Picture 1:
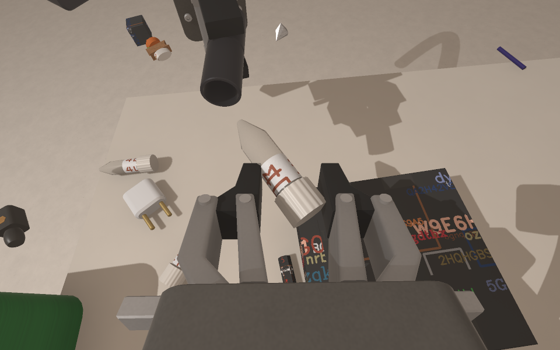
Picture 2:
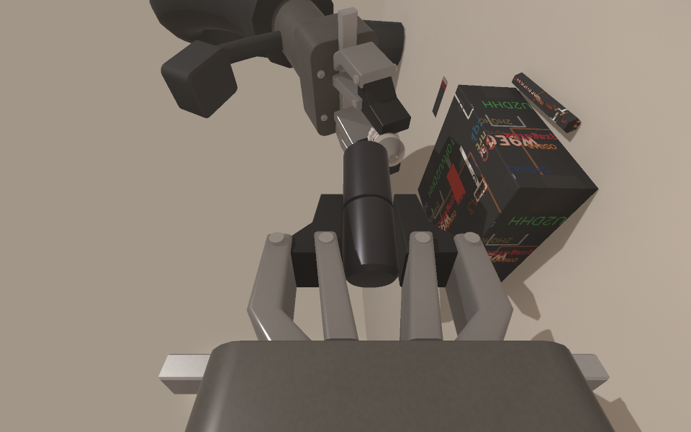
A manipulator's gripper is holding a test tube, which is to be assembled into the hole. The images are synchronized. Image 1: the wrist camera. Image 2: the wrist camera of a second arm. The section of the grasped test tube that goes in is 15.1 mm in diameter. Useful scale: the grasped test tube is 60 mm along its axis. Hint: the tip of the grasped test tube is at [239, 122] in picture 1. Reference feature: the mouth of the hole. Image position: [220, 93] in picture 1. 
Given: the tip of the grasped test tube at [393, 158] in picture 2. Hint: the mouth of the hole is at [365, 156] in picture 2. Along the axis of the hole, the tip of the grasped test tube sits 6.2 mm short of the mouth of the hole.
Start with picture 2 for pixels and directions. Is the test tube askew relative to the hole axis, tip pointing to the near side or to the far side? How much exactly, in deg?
34 deg to the near side

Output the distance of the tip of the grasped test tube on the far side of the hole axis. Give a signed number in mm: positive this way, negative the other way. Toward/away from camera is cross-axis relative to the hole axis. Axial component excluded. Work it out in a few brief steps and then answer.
Picture 2: tip at [393, 158], hole at [365, 156]
Picture 1: tip at [239, 122], hole at [220, 93]
Let g be the gap along the axis, d the offset away from picture 2's camera, and s the offset to the right in picture 2
s ≈ 12.4 mm
In picture 2 it looks -1.6 mm out along the axis: 0.73 g - 0.68 d + 0.04 s = -1.6
In picture 1 it looks 11.0 mm across the axis (right is positive): 0.99 d + 0.11 s = 11.0
Solving: g = 6.2 mm, d = 9.7 mm
So: 9.7

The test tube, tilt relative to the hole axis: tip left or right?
Right

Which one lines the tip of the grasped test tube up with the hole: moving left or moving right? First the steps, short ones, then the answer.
Tip at [393, 158], hole at [365, 156]
Gap along the axis ≈ 6.2 mm
Pushed straight in, it lands at [394, 168]
Its miss has a component of 28.0 px right
Scale that way ≈ 2.26 px/mm
Offset = 28.0 / 2.26 = 12.4 mm
So: Left
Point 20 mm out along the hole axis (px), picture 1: [216, 128]
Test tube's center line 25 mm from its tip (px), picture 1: [266, 157]
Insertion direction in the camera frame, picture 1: [-0.01, -0.91, 0.43]
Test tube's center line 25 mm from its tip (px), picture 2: [387, 147]
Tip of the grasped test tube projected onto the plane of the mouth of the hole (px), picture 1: [240, 112]

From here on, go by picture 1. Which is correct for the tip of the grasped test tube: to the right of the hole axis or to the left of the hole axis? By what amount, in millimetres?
10.4 mm right

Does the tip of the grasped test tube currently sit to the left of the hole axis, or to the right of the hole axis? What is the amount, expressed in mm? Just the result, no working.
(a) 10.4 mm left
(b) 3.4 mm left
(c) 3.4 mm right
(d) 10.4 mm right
d
